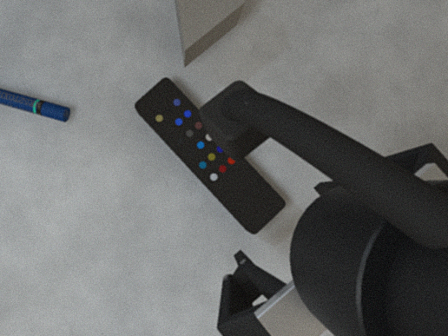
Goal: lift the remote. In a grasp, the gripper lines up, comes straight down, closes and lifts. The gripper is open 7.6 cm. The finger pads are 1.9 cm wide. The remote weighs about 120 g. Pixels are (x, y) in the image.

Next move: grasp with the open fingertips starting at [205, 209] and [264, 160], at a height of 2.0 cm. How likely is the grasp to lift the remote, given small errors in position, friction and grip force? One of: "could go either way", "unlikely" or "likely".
could go either way
